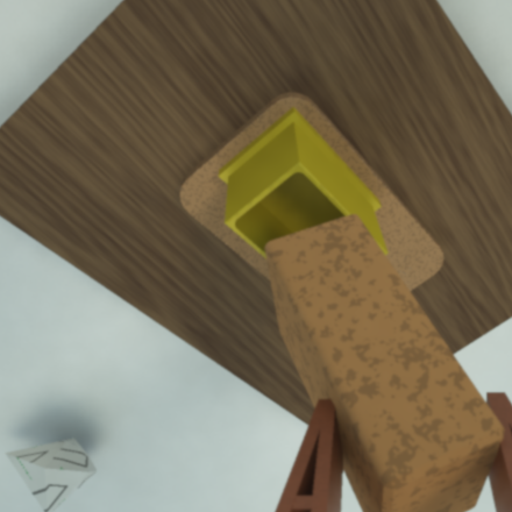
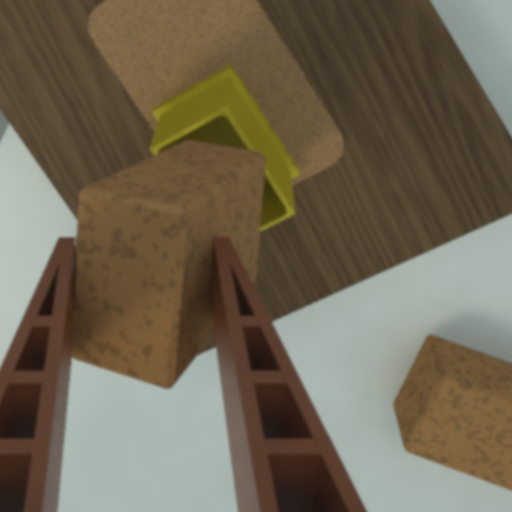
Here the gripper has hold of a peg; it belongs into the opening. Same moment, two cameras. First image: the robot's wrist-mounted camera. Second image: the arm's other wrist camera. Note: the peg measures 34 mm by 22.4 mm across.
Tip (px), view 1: (315, 274)
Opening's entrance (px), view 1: (309, 239)
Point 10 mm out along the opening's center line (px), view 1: (313, 261)
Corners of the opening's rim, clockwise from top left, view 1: (231, 224), (299, 168), (382, 253), (319, 299)
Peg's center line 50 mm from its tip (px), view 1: (416, 457)
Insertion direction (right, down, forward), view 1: [-0.13, -0.57, 0.81]
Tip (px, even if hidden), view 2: (219, 209)
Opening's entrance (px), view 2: (222, 181)
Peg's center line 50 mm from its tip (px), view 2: (141, 272)
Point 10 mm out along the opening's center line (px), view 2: (220, 199)
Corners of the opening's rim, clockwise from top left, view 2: (155, 150), (224, 113), (289, 213), (220, 247)
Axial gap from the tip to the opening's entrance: 16 mm
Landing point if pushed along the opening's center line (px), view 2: (222, 181)
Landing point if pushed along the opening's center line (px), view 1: (310, 239)
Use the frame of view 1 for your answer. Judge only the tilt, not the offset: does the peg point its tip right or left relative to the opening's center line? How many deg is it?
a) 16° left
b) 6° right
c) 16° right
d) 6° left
a
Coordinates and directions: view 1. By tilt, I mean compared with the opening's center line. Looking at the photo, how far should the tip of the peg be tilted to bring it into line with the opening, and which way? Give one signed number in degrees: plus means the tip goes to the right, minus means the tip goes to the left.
16°
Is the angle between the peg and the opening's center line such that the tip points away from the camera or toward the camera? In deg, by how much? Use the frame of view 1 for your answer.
Toward, 13°
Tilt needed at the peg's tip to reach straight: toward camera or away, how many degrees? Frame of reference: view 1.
Away, 13°
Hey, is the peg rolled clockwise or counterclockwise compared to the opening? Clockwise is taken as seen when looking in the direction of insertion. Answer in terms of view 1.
Clockwise
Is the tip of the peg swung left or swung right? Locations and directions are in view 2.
It's swung right.
